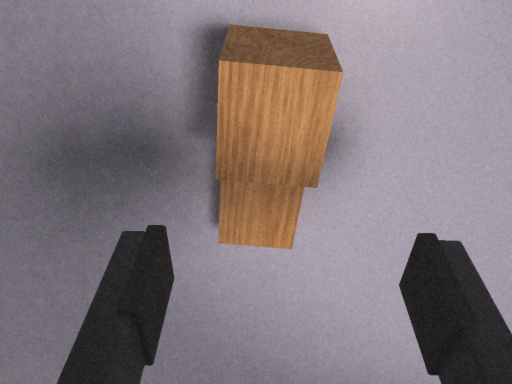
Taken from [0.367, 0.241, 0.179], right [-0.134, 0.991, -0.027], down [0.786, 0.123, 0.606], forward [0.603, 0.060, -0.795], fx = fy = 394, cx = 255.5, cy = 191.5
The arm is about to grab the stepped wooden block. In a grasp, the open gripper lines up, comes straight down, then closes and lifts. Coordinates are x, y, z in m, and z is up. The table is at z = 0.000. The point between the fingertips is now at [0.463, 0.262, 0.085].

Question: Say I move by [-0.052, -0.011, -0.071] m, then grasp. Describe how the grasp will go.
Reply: It's held firmly, and lifts cleanly.
